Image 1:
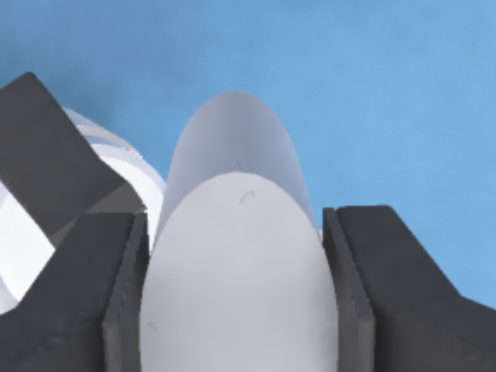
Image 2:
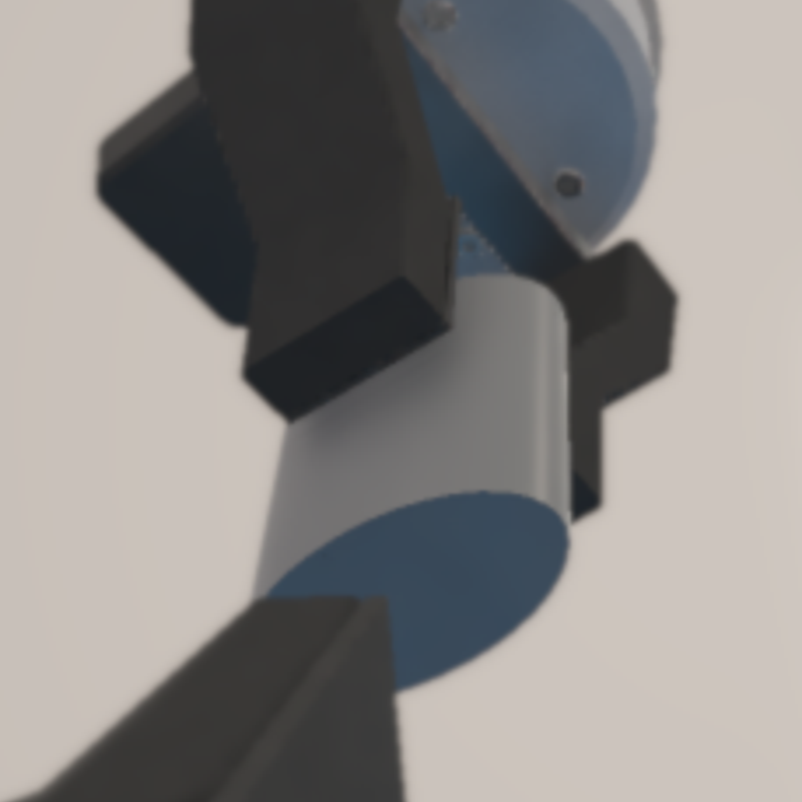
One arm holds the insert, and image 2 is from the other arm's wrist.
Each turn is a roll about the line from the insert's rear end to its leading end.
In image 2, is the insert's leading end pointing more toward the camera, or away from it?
Toward
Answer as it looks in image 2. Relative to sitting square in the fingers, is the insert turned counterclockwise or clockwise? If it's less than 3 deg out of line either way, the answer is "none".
none
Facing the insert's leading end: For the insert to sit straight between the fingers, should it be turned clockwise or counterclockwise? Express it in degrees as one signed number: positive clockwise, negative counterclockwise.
1
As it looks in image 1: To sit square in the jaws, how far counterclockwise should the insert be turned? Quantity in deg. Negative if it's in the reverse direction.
1
